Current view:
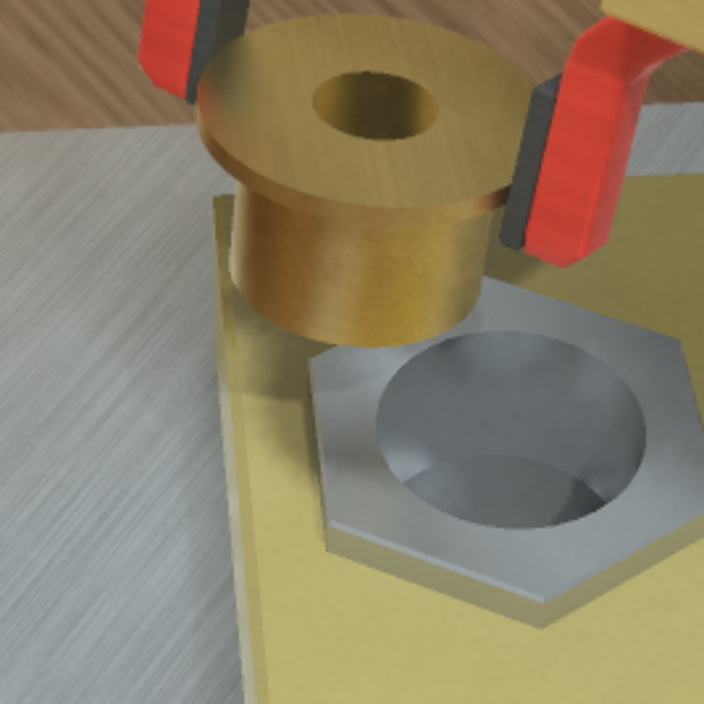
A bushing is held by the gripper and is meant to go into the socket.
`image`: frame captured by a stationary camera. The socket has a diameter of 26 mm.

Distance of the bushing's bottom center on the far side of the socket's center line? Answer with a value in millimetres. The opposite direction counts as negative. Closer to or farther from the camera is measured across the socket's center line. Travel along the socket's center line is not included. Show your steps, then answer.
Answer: Bottom at [355, 269], socket at [511, 426]
Gap along the axis ≈ 17.6 mm
Pushed straight in, it lands at [351, 402]
Its miss has a component of 13.3 px to the far side
Scale that way ≈ 7.57 px/mm
Offset = 13.3 / 7.57 = 1.8 mm
Final answer: 1.8
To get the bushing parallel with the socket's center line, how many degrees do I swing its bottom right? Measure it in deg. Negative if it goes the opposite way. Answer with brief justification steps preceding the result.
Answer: Bottom at [355, 269]
10 mm back along its center line: [366, 179]
If it were straight, that would be at [358, 188]
The difference has a component of 6.8 px right
At about 11.17 px/mm, that's 6.8 / 11.17 = 0.6 mm
Its back end leans asin(0.6 / 10) = 3° that way, so its bottom points left
Final answer: 3
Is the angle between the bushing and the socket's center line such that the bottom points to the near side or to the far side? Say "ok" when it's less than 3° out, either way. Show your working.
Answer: If it were straight, the bushing would be seen about 47° from end-on
It's seen about 54° from end-on
Its back end leans 54 - 47 = 7° to the far side, so its bottom points to the near side
Final answer: near side
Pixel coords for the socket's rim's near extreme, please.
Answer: [507, 528]
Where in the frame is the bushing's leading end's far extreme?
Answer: [362, 198]
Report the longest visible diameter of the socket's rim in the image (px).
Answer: 271
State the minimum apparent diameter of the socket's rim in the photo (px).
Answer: 196
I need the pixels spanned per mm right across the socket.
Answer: 10.5
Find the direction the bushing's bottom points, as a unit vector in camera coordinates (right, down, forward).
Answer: [-0.10, 0.81, 0.57]
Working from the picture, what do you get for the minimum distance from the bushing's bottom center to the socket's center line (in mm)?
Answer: 15.6
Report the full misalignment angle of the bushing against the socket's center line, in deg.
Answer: 9
